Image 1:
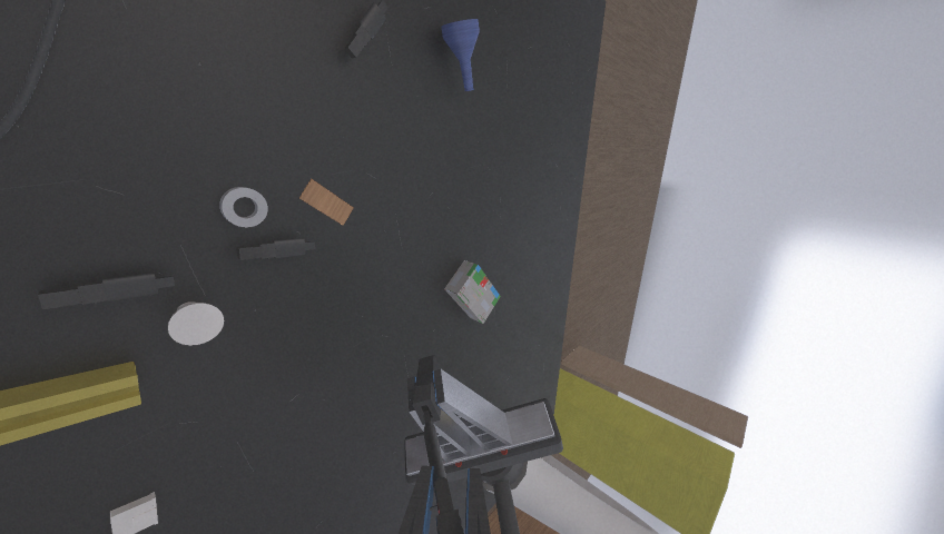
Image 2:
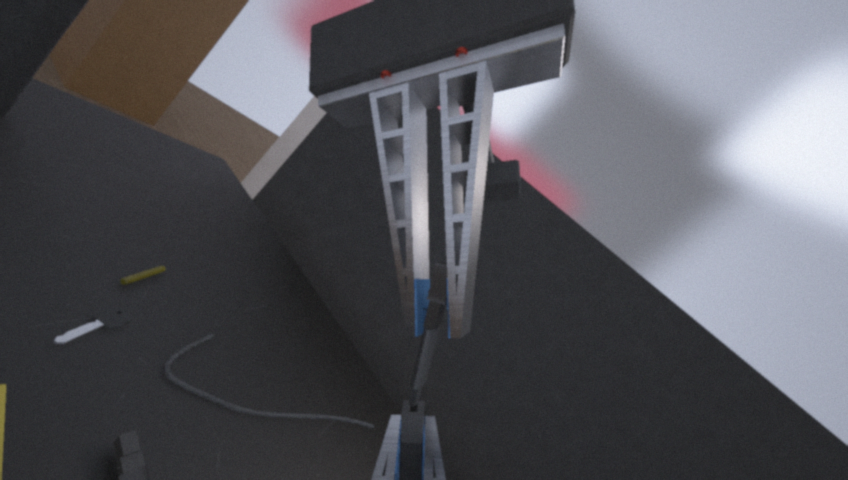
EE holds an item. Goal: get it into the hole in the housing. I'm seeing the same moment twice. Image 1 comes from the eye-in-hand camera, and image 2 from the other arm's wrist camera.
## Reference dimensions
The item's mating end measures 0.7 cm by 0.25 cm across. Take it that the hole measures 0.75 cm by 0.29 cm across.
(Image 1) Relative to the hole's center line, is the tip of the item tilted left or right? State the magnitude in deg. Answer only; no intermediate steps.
14° left

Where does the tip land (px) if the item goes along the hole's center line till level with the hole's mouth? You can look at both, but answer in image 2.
(413, 407)

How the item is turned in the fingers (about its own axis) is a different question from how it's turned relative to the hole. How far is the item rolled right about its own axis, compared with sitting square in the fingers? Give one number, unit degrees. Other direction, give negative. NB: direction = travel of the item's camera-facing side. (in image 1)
-3

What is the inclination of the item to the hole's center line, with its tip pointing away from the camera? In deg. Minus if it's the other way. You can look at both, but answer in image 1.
-3

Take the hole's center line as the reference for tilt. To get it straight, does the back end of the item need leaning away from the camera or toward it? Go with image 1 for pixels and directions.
Toward the camera

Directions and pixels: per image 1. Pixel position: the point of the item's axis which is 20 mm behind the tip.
(434, 456)

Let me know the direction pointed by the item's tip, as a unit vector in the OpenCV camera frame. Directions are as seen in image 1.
[-0.28, -0.43, 0.86]

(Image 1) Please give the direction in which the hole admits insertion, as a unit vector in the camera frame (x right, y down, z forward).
[-0.05, -0.38, 0.93]

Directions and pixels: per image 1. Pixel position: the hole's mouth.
(426, 412)

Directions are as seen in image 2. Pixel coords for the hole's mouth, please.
(413, 407)

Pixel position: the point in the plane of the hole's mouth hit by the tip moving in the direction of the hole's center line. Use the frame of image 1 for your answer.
(426, 412)

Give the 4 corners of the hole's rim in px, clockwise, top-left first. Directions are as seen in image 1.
(420, 407), (426, 405), (432, 417), (426, 418)

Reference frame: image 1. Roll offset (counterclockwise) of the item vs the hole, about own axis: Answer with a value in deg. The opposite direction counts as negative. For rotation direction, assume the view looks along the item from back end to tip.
-16

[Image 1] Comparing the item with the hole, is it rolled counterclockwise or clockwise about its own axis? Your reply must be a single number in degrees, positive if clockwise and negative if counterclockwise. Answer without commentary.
+16

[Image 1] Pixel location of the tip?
(426, 416)

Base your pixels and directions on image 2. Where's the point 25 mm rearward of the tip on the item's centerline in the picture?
(427, 344)

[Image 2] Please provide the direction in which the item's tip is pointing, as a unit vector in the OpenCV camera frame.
[-0.23, 0.97, 0.04]

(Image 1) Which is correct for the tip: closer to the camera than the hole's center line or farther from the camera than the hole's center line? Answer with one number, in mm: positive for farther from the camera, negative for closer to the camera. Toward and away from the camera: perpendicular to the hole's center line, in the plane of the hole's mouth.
+0.1

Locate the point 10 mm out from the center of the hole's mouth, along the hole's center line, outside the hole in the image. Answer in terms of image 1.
(424, 430)

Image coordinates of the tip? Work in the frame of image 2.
(413, 402)
